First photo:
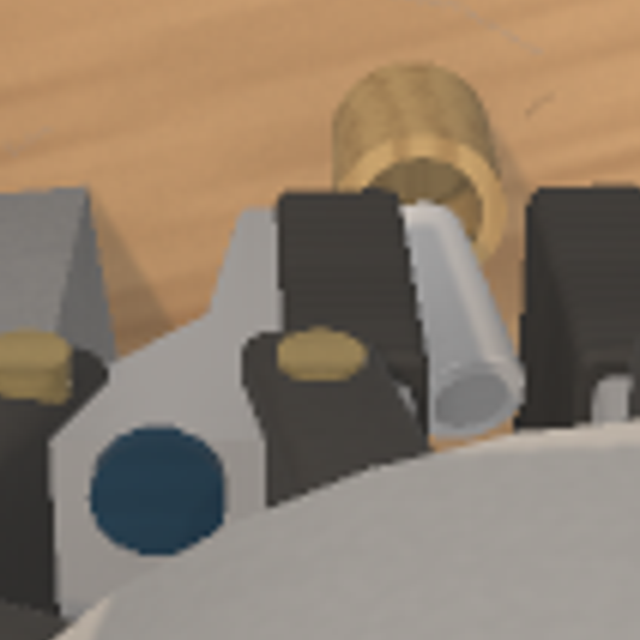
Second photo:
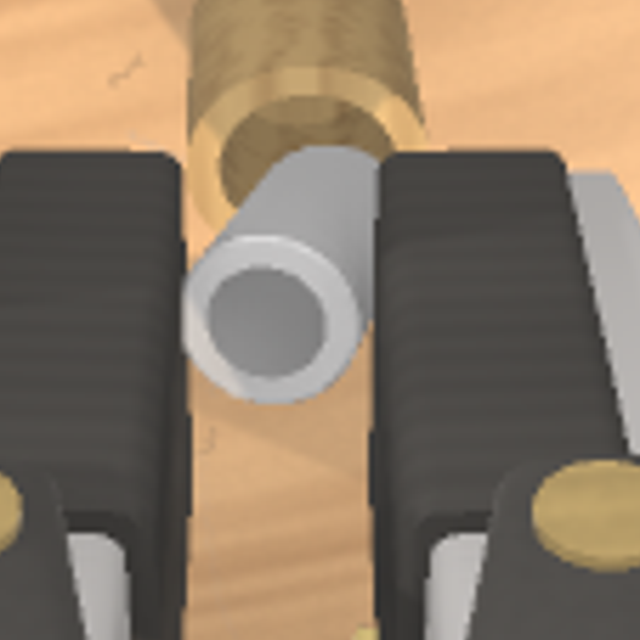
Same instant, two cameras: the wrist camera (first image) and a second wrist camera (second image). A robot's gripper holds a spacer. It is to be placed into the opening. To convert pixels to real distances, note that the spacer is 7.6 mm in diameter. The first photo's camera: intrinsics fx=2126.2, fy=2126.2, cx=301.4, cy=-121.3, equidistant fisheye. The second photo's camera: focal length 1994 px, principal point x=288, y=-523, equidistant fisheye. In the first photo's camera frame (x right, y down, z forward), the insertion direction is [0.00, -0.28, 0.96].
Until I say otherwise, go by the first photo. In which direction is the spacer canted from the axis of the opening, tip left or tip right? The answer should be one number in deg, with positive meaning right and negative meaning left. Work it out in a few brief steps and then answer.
Tip at x=409, y=245
10 mm back along its center line: x=450, y=349
If it were straight, that would be at x=417, y=314
The difference has a component of 29.6 px right
At about 15.66 px/mm, that's 29.6 / 15.66 = 1.9 mm
Its rear end leans asin(1.9 / 10) = 11° that way, so its tip points left
So: -11
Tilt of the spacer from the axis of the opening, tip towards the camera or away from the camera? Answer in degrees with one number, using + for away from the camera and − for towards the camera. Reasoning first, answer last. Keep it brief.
If it were straight, the spacer would be seen about 27° from end-on
It's seen about 46° from end-on
Its rear end leans 46 - 27 = 19° away from the camera, so its tip points towards the camera
So: -19
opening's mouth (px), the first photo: x=420, y=215
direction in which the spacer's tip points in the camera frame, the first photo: [-0.23, -0.54, 0.81]
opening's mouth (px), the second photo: x=308, y=168
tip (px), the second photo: x=331, y=219
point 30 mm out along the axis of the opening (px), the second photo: x=338, y=595
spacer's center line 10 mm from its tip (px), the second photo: x=289, y=286
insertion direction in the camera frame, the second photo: [-0.03, -0.23, 0.97]
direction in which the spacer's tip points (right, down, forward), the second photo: [0.20, 0.07, 0.98]
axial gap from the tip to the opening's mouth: 4.6 mm
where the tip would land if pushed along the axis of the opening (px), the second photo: x=327, y=167
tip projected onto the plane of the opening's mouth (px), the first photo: x=406, y=215
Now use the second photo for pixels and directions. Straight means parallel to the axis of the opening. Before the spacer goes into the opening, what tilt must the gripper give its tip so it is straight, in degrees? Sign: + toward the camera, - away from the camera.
+18°
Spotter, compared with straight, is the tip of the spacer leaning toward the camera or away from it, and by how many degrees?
Away from the camera, 18°
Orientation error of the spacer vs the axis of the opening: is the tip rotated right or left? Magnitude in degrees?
12° right
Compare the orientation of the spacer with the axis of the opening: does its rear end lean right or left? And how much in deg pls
12° left
